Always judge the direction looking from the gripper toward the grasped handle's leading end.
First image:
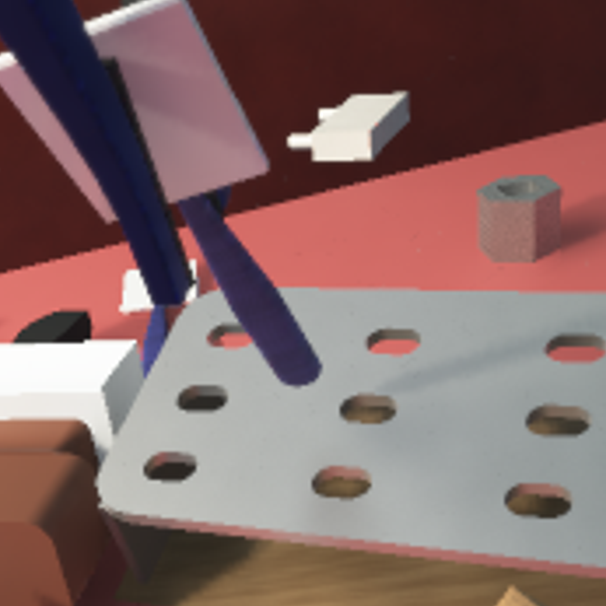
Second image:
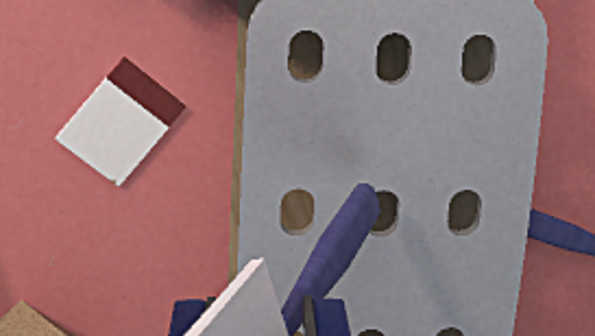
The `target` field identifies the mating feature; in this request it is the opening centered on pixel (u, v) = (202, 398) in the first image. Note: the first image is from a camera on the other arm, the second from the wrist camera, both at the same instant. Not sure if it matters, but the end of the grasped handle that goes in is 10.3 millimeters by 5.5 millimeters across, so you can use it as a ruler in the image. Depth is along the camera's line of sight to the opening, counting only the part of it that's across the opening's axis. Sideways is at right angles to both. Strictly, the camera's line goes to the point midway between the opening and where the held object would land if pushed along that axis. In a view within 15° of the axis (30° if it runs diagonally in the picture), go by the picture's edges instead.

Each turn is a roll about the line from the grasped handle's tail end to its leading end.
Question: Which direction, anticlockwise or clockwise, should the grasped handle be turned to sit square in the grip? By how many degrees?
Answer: 16 degrees clockwise
